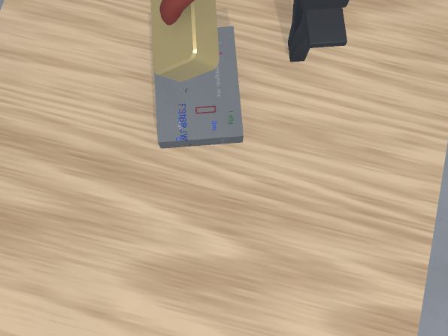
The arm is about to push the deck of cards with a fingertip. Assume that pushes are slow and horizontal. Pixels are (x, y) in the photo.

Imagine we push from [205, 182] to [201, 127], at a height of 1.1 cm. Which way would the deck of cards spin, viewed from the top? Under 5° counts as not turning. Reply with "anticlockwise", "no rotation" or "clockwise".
no rotation
